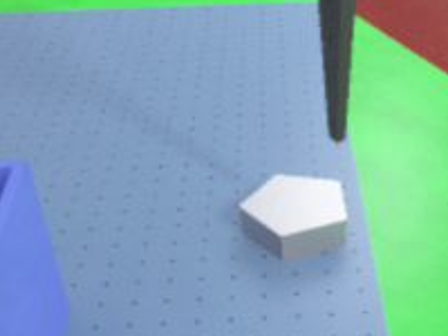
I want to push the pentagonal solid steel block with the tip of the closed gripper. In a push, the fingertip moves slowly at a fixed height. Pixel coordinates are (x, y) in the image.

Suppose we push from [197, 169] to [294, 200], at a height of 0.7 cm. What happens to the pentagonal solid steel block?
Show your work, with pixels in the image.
In the image, it goes mostly right.
The center of mass is at [297, 215].
The push's line passes above the center of mass.
Pushing right, above the center of mass, turns it clockwise.
Answer: It slides, and turns clockwise by about 20° (seen from above).
